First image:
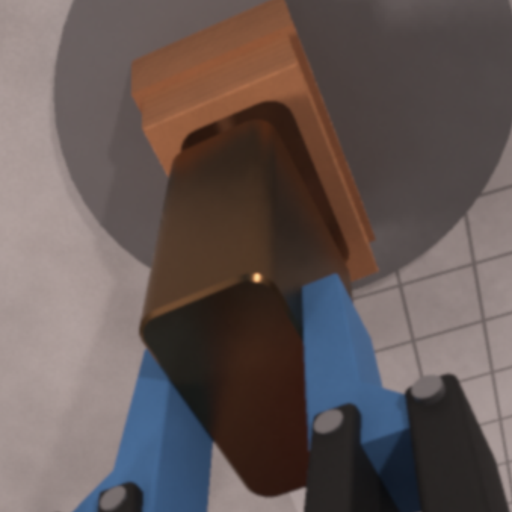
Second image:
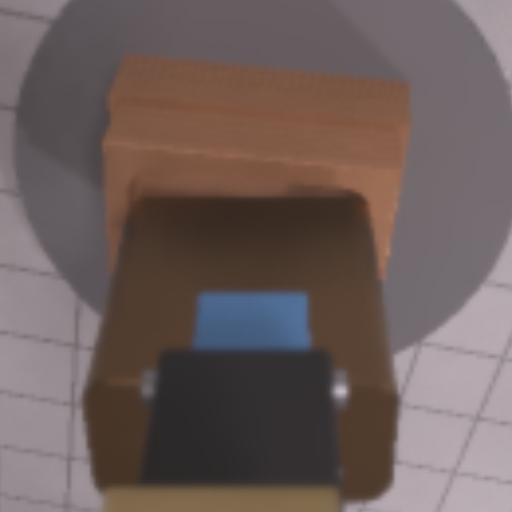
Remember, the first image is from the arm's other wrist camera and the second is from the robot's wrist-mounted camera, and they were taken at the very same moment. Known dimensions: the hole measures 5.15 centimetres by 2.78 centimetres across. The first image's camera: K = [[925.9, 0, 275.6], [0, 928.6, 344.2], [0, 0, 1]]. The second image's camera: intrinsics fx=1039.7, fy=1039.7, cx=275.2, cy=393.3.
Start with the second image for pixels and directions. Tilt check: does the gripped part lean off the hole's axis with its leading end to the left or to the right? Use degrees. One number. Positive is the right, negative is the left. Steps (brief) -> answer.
Leading end at (249, 251)
10 mm back along its center line: (248, 276)
If it were straight, that would be at (244, 279)
The difference has a component of 3.0 px to the right
At about 4.96 px/mm, that's 3.0 / 4.96 = 0.6 mm
Its tail end leans asin(0.6 / 10) = 3° that way, so its leading end points to the left
Answer: -3
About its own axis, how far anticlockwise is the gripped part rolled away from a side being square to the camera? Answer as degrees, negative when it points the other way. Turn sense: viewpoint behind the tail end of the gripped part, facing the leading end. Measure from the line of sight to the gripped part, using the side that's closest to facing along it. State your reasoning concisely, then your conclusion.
Across its leading end, its midline runs from (133, 251) to (365, 251)
Square to the camera, that would run from (133, 246) to (364, 256)
So it's rolled about 3° anticlockwise
Answer: 3
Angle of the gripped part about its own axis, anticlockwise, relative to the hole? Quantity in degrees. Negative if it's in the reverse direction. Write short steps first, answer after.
Across its leading end, its midline runs from (133, 251) to (365, 251)
Matched to the hole, that would run from (133, 244) to (364, 259)
So it's rolled about 4° anticlockwise
Answer: 4
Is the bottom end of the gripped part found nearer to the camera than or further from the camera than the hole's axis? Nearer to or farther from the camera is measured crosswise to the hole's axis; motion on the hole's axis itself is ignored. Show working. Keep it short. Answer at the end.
The second image: leading end at (249, 251), hole at (247, 234)
The first image: leading end at (264, 224), hole at (269, 206)
Let g be the gap along the axis, d the offset away from the second image's camera, and s the offset to the right in the second image
s ≈ 1.1 mm
In the second image it looks 3.4 mm out along the axis: 0.56 g + 0.83 d = 3.4
In the first image it looks -2.0 mm across the axis (right is positive): 0.99 d - 0.11 s = -2.0
Solving: g = 8.9 mm, d = -1.9 mm
Answer: nearer
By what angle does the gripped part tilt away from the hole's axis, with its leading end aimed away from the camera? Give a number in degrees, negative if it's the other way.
6
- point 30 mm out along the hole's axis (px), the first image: (283, 276)
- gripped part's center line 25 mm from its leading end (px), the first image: (262, 282)
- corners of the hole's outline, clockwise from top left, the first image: (171, 139), (284, 92), (355, 264), (256, 303)
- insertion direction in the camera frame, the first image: [-0.11, -0.63, 0.77]
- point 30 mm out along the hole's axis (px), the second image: (232, 320)
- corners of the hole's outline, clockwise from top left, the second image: (127, 166), (373, 191), (357, 297), (130, 274)
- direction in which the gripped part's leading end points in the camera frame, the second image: [0.00, -0.61, 0.80]
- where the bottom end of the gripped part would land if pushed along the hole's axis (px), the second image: (253, 228)
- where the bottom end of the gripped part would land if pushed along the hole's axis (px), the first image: (260, 204)
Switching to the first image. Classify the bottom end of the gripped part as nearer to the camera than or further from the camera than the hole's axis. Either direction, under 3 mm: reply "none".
none
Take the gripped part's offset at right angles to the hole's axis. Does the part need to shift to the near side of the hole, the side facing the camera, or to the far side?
far
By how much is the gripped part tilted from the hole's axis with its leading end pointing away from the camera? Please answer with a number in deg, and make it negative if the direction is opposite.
3
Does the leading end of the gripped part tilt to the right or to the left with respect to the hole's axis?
right
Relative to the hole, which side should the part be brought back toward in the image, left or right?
Right
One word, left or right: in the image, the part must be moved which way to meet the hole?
right
